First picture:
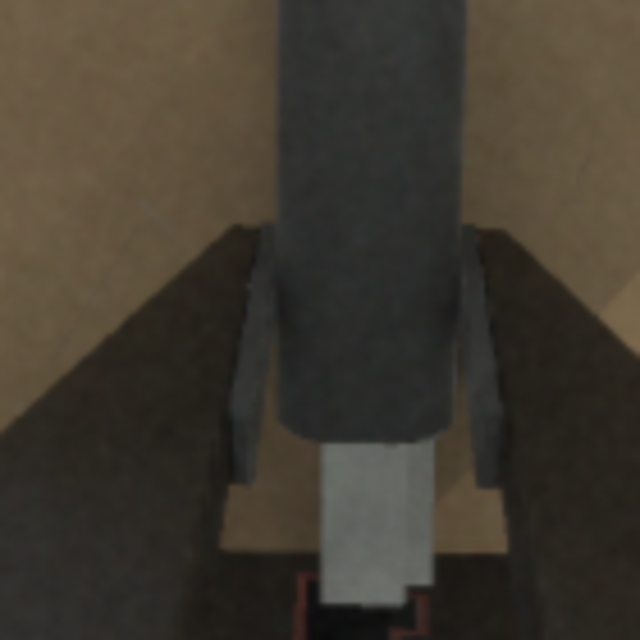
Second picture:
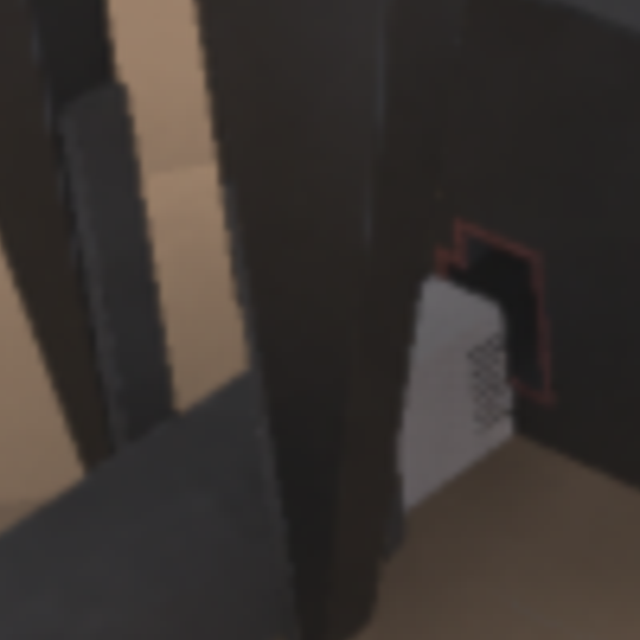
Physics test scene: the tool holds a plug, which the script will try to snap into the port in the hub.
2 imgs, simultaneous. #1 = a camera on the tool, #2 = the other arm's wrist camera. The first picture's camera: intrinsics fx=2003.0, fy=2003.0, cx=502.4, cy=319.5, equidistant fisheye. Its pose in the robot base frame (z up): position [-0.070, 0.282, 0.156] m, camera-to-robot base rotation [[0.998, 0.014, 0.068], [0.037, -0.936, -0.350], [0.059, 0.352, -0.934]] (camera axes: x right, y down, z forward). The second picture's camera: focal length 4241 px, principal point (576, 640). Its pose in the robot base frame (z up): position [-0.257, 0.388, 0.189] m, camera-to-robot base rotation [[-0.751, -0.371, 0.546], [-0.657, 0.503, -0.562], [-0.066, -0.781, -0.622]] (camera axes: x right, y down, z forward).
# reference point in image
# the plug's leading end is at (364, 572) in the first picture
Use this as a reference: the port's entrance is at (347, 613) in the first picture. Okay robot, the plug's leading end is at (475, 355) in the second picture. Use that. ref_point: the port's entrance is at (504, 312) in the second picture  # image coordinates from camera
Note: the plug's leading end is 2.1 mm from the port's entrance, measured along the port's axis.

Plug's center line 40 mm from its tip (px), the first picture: (370, 103)

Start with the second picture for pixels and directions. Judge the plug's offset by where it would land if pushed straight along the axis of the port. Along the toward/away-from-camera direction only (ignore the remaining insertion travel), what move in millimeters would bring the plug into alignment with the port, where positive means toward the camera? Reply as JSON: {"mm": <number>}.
{"mm": 3}
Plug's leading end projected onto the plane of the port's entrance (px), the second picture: (494, 341)
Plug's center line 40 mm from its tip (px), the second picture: (89, 622)
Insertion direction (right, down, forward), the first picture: [-0.04, 0.94, 0.35]
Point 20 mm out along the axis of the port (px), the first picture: (349, 388)

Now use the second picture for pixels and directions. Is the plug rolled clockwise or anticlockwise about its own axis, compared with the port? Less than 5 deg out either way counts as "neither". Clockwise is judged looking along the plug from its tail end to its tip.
neither
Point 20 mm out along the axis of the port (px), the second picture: (318, 440)
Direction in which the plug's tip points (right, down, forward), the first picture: [-0.04, 0.94, 0.35]

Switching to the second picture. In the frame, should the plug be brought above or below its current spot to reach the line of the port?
Above

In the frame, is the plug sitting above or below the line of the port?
Below
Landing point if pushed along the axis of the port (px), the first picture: (363, 595)

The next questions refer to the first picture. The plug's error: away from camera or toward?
Away from the camera.

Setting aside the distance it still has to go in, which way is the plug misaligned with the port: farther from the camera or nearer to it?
Farther
